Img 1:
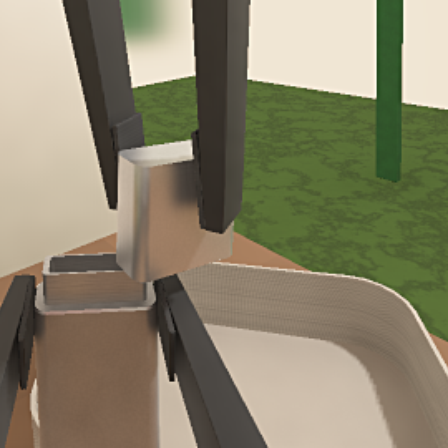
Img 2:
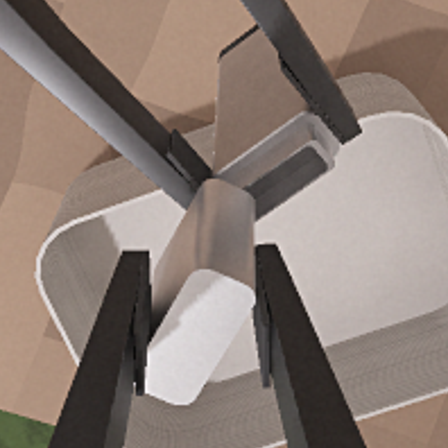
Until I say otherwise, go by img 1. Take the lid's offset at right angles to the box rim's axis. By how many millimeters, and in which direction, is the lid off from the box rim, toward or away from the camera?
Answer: 2.0 mm away from the camera

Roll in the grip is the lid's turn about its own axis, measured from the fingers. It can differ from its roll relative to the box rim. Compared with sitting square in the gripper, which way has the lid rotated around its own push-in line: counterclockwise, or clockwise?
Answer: It has rotated clockwise, by 27 degrees.

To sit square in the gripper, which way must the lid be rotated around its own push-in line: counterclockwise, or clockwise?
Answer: It must be rotated counterclockwise, by 27 degrees.

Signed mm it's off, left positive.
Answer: -25.6 mm

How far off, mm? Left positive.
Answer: -25.6 mm

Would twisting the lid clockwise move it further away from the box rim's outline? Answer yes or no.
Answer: No

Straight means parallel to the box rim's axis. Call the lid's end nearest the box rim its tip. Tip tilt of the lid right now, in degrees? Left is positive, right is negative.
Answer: +3°
